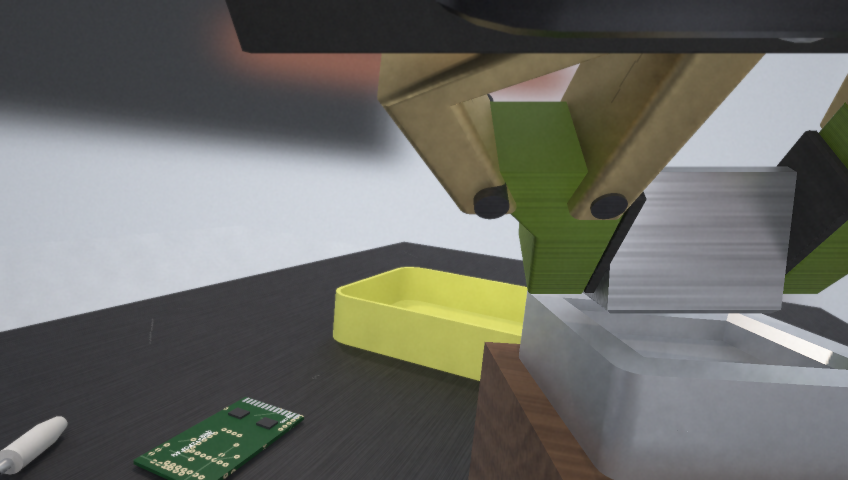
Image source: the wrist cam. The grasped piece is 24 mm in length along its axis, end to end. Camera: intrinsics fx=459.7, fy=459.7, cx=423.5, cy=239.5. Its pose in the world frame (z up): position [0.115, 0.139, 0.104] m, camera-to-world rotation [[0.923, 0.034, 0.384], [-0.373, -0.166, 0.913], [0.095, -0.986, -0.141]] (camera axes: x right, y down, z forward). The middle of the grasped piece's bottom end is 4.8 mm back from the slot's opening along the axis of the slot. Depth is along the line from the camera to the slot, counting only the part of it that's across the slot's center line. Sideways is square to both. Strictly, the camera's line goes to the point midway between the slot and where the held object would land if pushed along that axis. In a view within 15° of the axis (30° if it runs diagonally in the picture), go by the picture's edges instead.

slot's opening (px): [695, 328]
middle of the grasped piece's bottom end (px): [659, 297]
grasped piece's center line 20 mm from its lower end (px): [668, 191]
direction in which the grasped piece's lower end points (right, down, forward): [0.00, 0.99, 0.15]
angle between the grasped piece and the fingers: 44°
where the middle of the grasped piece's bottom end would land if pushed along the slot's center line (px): [655, 321]

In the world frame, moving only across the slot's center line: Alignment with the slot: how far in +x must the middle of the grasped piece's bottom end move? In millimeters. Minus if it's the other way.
5.1

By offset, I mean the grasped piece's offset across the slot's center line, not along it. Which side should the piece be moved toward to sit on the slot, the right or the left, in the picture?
right

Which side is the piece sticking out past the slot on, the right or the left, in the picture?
left

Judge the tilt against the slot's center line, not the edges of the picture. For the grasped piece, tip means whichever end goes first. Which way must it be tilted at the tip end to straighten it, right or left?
left

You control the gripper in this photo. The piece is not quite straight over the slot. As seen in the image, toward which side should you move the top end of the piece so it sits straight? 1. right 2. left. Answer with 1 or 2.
1

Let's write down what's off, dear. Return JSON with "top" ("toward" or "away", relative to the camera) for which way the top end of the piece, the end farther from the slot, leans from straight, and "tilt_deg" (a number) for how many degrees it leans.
{"top": "toward", "tilt_deg": 3}

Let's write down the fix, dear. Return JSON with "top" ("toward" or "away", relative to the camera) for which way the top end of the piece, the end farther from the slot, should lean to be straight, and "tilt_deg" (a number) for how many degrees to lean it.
{"top": "away", "tilt_deg": 3}

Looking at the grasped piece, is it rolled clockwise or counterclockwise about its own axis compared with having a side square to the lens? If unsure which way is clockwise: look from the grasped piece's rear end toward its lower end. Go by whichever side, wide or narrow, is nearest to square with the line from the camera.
counterclockwise

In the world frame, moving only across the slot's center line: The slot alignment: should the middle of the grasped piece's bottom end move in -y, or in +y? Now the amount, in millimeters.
-y, 4.5 mm

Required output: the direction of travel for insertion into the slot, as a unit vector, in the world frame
[0.00, 0.00, -1.00]

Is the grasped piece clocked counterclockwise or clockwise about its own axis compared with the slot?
clockwise

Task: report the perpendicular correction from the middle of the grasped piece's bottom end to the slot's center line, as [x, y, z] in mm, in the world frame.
[5.1, -4.5, 0.0]

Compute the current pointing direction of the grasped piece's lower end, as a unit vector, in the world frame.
[0.09, -0.03, -1.00]
